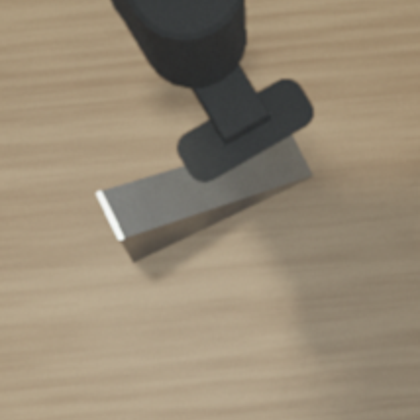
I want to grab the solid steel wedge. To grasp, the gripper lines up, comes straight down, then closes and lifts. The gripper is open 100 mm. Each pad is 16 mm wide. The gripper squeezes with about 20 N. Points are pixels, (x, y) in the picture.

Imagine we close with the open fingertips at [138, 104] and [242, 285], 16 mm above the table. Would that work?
Yes.
